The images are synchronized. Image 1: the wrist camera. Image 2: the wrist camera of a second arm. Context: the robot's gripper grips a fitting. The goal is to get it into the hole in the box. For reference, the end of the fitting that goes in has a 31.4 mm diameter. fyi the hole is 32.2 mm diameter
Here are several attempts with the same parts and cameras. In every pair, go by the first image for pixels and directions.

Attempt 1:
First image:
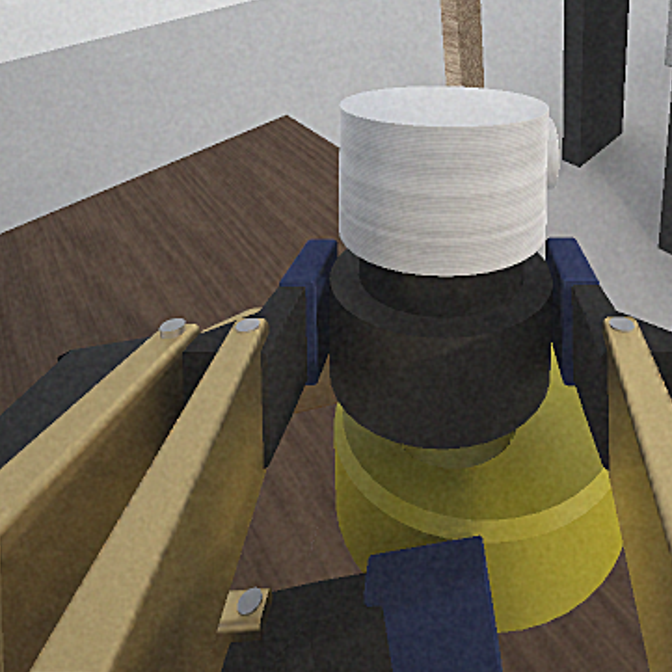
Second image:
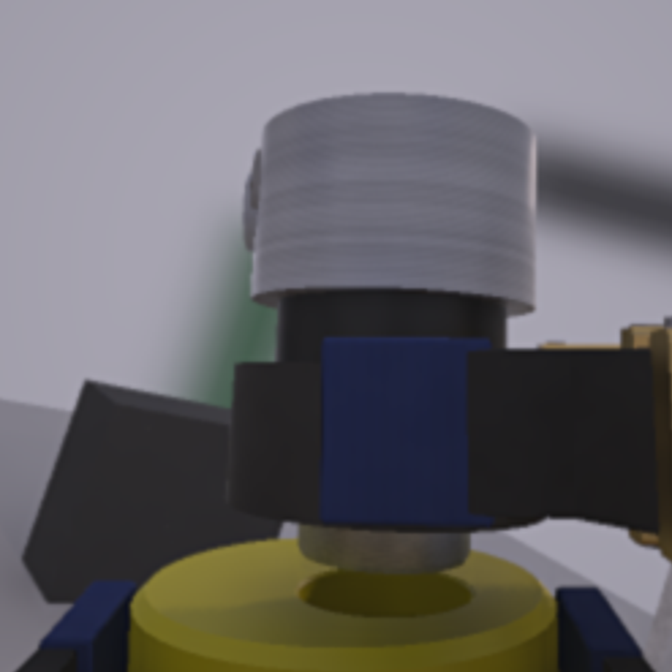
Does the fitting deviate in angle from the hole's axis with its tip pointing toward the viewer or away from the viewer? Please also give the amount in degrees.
Away, 2 degrees
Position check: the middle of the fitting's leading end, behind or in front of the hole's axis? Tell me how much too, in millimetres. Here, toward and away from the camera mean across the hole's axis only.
Behind, 0.3 mm
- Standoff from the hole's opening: 7.0 mm

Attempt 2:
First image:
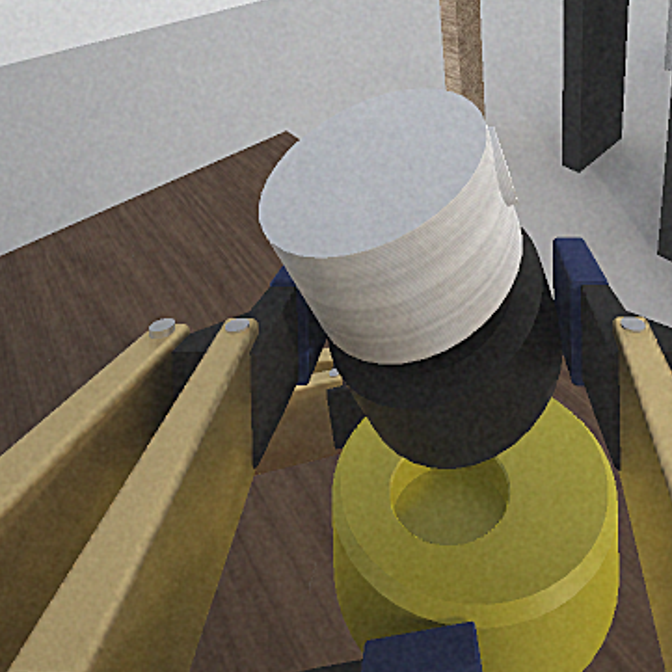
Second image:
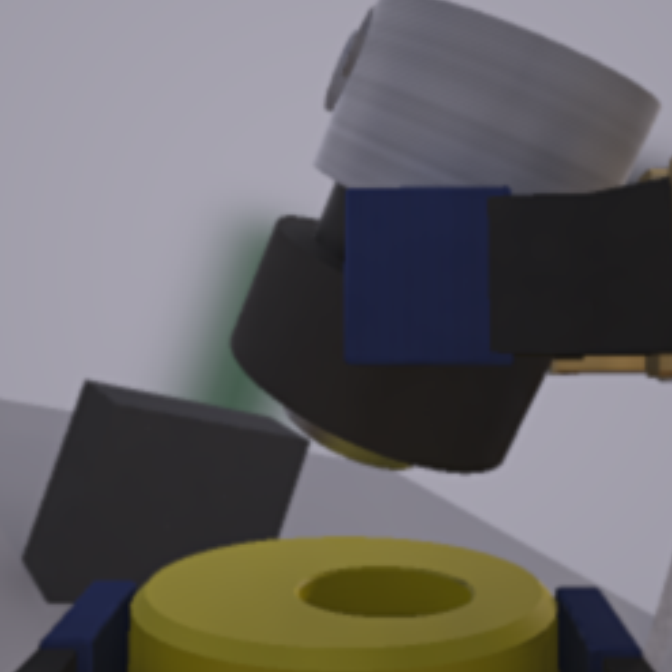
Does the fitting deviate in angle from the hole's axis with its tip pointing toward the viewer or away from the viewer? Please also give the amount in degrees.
Away, 24 degrees
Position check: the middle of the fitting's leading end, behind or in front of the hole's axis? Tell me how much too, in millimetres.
Behind, 6.6 mm
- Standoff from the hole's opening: 29.0 mm

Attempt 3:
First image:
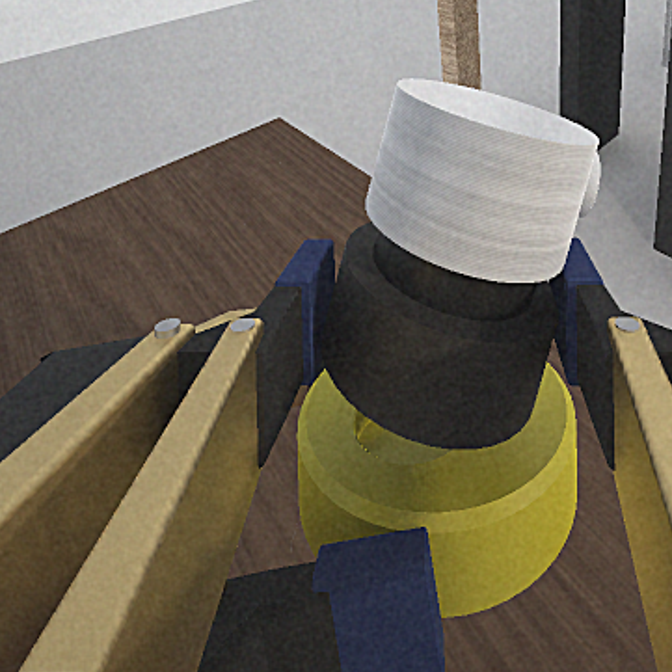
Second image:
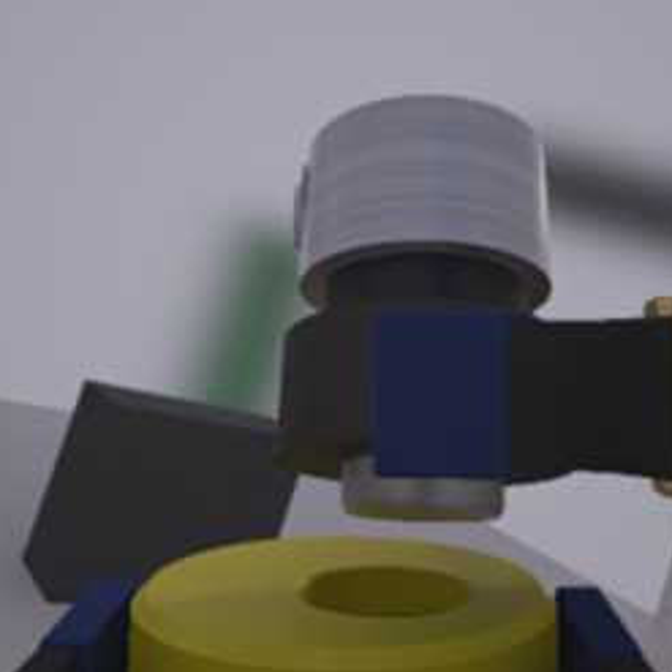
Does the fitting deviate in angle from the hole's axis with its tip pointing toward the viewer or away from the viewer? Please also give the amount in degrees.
Away, 2 degrees
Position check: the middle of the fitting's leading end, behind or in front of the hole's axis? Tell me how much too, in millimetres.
In front, 7.2 mm
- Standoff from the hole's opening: 12.9 mm

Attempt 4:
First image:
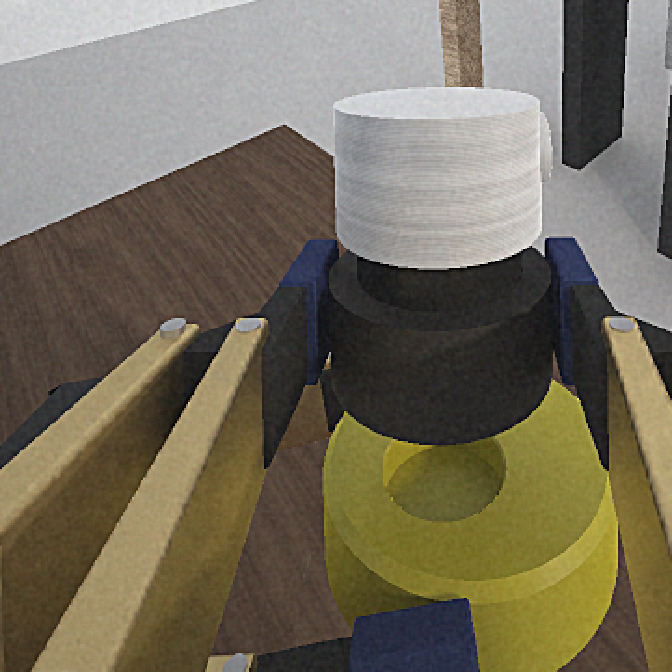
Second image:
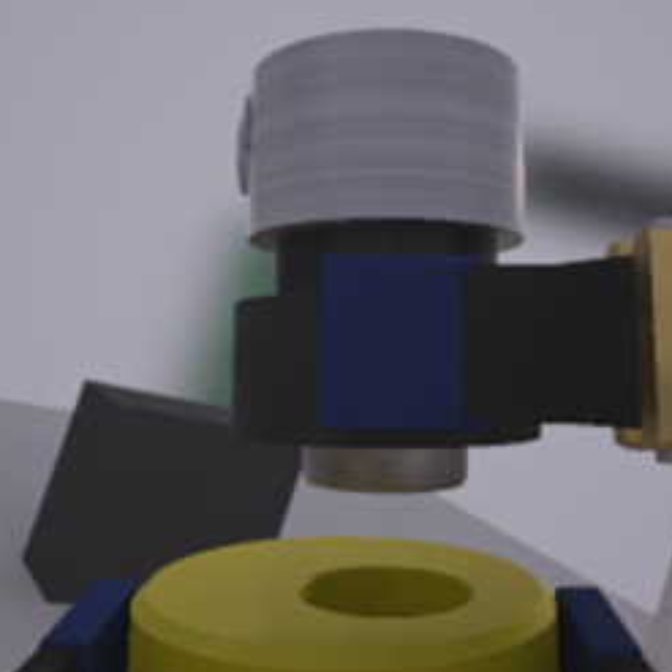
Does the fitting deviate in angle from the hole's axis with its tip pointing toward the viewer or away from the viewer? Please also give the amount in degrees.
0 degrees
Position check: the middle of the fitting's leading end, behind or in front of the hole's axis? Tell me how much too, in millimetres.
0.0 mm
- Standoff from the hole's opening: 19.5 mm
